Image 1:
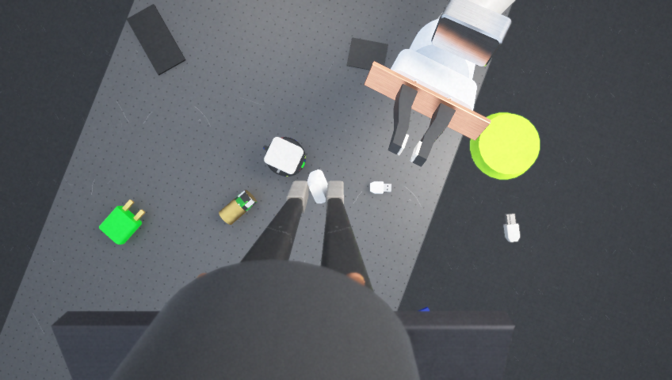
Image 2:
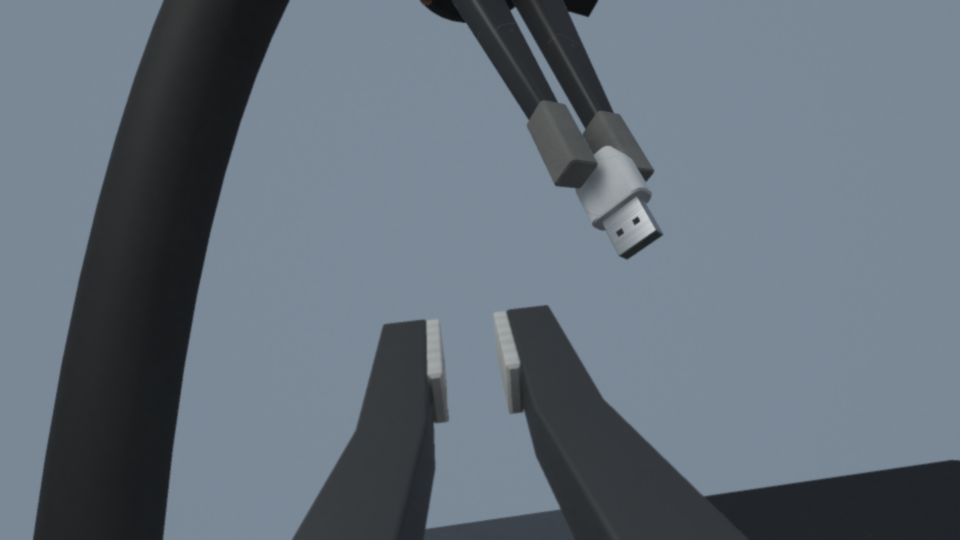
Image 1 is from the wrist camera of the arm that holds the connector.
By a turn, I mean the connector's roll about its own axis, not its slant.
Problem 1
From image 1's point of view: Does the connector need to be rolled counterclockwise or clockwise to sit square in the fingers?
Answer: clockwise
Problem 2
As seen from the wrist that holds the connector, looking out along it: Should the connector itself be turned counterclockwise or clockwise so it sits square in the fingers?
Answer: clockwise
